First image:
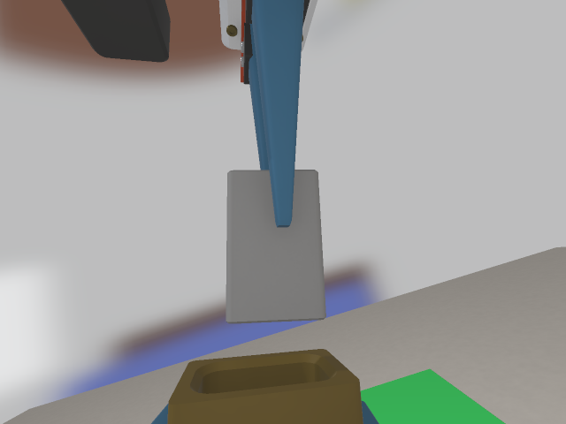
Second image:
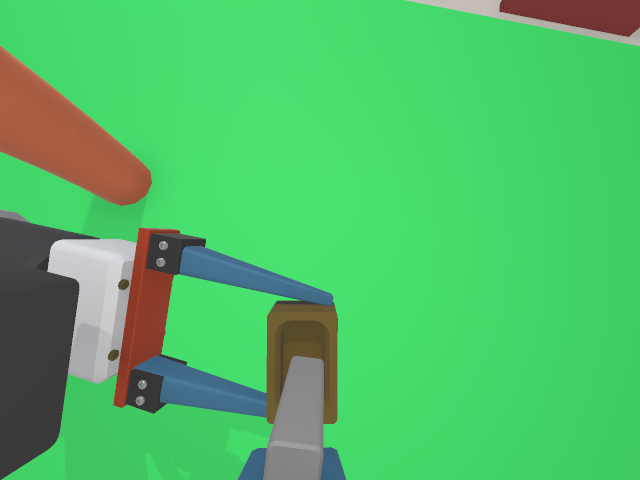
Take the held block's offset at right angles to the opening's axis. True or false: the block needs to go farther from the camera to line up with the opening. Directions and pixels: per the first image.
False

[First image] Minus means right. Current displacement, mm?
-3.8 mm

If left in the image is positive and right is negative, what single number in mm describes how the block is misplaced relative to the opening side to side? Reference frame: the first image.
-3.8 mm

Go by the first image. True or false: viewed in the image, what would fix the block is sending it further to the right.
False
